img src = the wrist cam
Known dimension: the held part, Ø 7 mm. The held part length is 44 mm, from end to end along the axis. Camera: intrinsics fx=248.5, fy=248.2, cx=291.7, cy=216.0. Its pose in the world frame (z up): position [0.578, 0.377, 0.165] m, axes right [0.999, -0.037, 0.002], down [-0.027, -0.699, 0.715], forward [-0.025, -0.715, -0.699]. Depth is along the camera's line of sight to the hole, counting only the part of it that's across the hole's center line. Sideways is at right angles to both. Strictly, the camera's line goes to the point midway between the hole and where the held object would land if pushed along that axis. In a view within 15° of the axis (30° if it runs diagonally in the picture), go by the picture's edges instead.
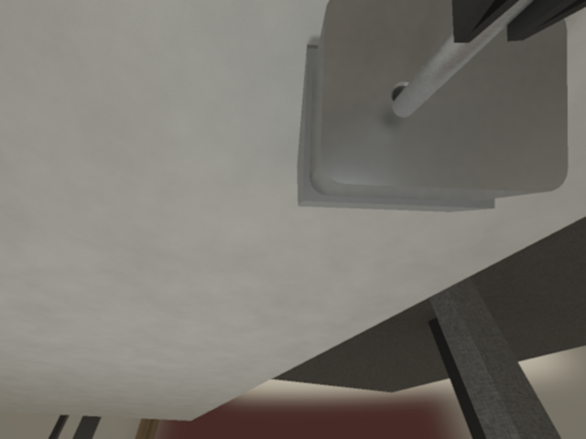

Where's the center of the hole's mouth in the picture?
[403, 94]

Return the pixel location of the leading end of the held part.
[403, 106]

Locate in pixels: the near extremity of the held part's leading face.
[395, 114]

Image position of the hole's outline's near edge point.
[396, 102]

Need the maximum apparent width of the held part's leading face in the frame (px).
22 px

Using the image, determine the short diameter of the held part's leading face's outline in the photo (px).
21 px

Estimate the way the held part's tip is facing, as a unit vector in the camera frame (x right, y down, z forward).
[0.00, 0.03, 1.00]

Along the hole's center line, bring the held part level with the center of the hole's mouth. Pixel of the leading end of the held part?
[396, 113]

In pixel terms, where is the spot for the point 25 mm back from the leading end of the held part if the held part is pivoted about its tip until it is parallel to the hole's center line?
[459, 52]

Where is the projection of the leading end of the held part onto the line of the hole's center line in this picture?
[411, 86]

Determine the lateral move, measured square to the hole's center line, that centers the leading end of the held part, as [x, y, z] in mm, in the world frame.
[2.9, 4.2, -4.9]

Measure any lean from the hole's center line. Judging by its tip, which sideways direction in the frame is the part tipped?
Right

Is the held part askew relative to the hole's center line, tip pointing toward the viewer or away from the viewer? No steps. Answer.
Away

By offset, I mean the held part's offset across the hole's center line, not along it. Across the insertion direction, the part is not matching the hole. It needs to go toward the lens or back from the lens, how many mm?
Back from the lens, 7 mm.

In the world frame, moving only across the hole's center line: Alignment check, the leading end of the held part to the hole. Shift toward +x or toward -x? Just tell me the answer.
+x

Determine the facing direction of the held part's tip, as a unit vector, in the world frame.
[-0.02, -0.74, -0.67]
